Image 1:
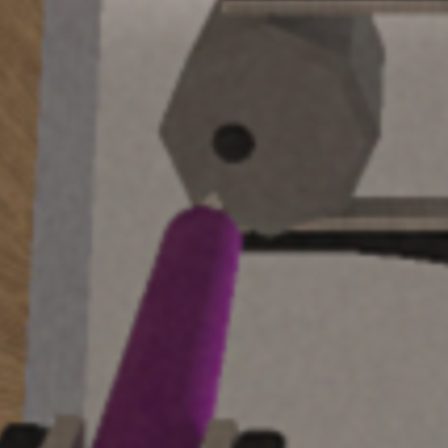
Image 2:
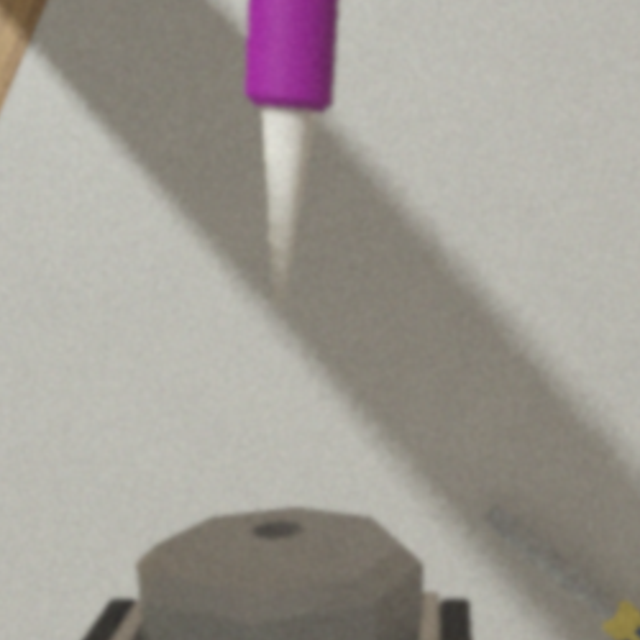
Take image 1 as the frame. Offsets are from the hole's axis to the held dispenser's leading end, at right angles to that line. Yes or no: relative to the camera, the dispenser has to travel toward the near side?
No
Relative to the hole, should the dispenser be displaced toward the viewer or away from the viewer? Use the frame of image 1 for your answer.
Away from the viewer
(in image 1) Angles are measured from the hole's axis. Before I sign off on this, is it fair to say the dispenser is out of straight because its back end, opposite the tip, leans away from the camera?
No
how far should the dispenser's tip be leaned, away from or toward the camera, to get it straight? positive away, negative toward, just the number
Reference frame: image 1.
-6°
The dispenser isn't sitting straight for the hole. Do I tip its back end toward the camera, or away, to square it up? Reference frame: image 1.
Away
